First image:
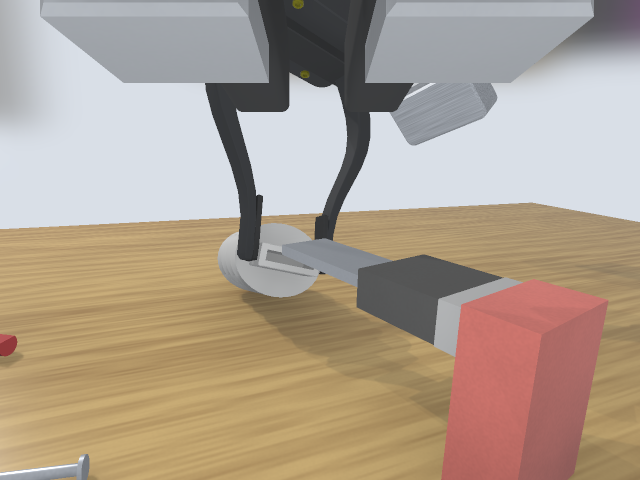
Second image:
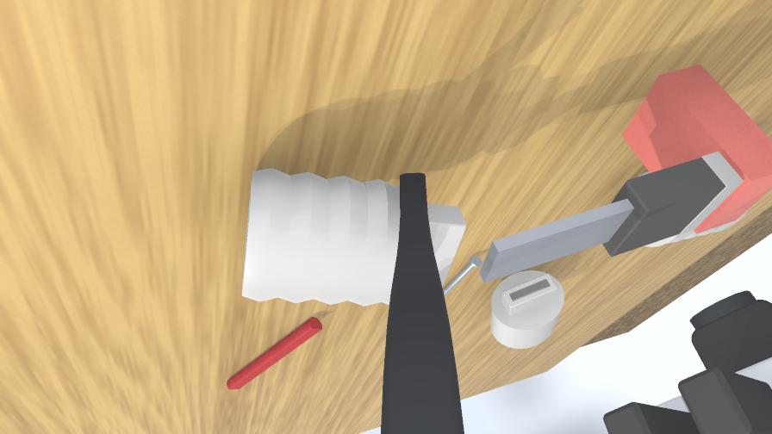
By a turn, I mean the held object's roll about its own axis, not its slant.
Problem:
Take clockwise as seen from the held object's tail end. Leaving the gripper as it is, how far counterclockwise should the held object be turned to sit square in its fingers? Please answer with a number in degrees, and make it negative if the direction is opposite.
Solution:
-2

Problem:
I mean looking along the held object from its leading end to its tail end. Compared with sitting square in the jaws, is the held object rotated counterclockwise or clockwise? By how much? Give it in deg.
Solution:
2° clockwise
